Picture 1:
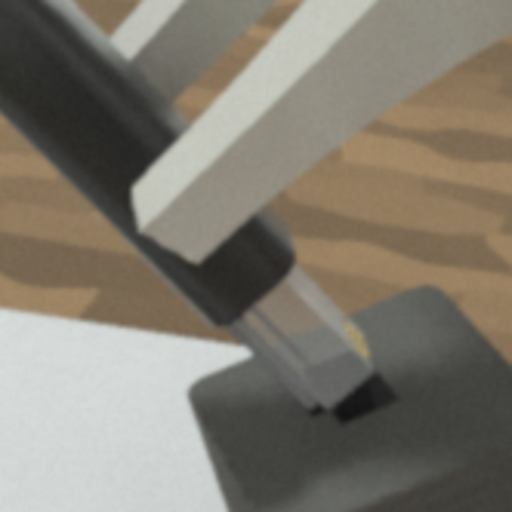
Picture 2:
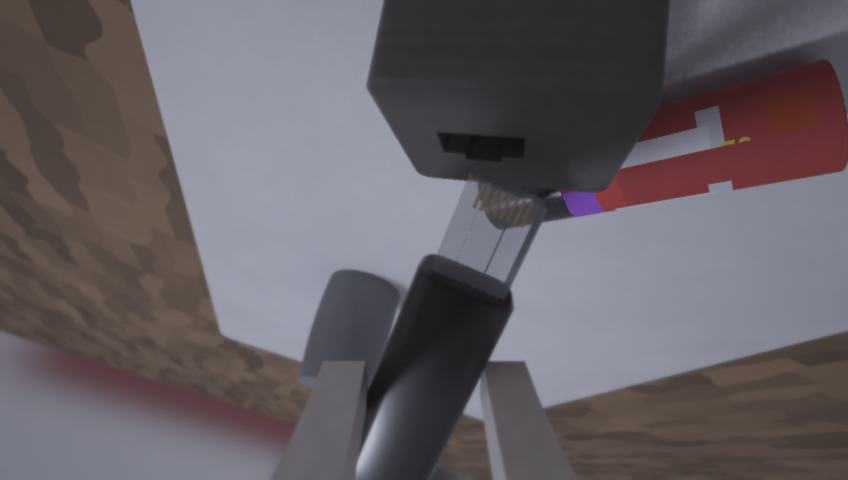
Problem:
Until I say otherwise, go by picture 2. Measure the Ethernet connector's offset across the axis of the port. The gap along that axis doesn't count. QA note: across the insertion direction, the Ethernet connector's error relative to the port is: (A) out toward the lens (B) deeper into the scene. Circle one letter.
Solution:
B
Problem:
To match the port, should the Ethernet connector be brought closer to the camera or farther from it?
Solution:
Closer
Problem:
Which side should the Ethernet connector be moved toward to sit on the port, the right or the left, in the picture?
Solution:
left
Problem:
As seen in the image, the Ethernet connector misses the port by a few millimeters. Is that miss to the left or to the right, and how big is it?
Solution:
To the right, 4.7 mm
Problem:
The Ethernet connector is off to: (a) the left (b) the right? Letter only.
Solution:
b
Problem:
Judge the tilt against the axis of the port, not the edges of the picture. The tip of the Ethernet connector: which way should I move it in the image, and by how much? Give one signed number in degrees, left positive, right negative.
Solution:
15°
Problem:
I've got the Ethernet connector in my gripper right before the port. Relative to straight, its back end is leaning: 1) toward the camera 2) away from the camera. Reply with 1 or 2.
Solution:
2
